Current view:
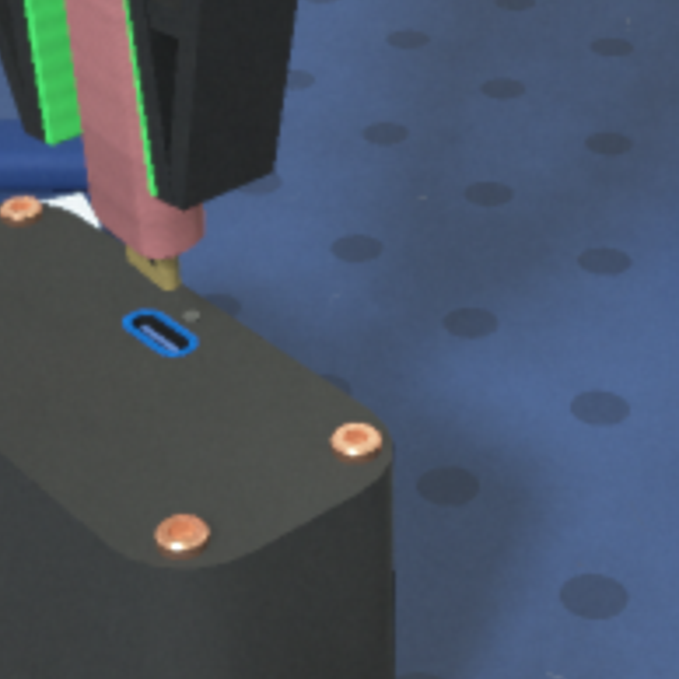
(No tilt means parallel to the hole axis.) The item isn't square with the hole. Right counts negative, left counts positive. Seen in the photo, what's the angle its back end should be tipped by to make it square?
-2°
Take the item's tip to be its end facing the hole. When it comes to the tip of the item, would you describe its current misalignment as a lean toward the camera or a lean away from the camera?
Away
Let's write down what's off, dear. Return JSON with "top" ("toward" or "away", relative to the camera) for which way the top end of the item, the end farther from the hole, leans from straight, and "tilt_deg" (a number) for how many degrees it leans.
{"top": "toward", "tilt_deg": 10}
